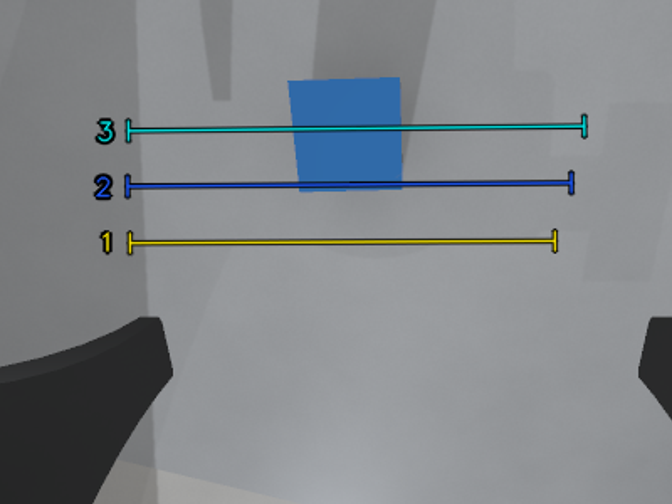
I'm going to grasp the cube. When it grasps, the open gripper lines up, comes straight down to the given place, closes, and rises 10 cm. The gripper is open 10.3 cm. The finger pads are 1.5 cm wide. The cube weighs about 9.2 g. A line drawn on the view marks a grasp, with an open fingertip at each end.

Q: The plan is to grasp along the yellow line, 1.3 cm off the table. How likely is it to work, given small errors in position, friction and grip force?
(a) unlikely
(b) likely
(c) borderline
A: a
